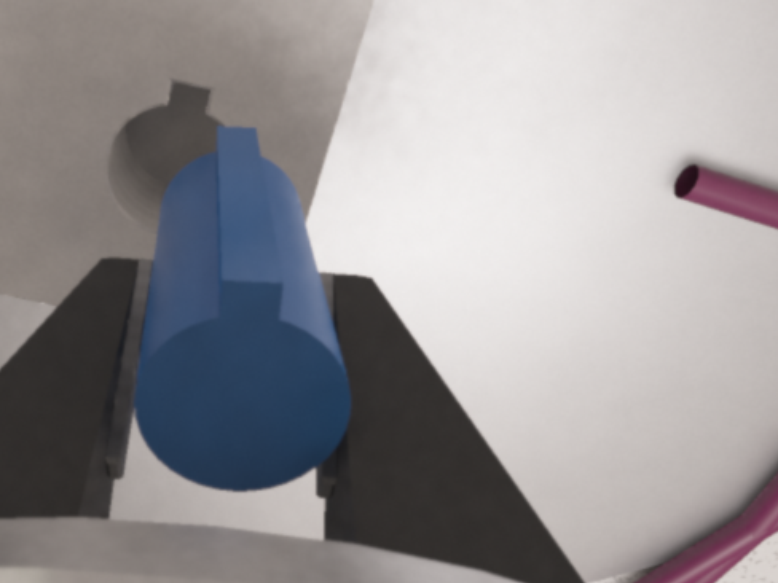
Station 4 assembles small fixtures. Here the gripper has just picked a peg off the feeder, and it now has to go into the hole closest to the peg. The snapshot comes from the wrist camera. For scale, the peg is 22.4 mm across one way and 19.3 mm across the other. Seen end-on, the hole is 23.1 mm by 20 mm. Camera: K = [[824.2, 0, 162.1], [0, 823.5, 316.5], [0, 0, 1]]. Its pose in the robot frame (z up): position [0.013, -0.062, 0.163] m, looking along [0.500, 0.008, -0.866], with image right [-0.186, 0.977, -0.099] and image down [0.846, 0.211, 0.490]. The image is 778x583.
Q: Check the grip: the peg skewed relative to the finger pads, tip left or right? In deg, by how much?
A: left, 3°

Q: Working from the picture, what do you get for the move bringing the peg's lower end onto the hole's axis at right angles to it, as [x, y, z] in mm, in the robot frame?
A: [-0.3, -9.1, 0.0]

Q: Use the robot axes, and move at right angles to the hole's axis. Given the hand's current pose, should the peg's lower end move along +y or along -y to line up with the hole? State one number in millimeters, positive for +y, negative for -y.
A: -9.1

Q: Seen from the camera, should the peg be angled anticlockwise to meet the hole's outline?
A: No

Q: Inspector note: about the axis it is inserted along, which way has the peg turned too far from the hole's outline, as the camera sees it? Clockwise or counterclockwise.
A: counterclockwise

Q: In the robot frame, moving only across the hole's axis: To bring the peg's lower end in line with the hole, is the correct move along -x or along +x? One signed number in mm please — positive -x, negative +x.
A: +0.3

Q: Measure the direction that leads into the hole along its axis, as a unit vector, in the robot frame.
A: [0.00, 0.00, -1.00]

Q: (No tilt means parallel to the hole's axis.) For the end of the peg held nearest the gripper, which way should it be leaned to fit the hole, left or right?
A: left

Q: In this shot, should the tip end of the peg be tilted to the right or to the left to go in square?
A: It should be tilted to the right.

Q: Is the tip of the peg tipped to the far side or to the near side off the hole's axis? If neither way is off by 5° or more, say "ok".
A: ok

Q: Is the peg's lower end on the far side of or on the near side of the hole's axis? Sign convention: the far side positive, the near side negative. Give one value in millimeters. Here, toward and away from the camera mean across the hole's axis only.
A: +0.8

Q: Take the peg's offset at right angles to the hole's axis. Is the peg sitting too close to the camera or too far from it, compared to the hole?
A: Too far

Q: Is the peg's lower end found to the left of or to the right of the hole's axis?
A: right

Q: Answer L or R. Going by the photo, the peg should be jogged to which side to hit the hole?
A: L
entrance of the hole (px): (173, 172)
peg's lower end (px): (230, 218)
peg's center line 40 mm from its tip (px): (239, 379)
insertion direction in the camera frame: [0.10, -0.49, 0.87]
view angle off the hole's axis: 20°
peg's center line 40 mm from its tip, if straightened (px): (218, 381)
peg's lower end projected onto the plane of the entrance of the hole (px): (232, 187)
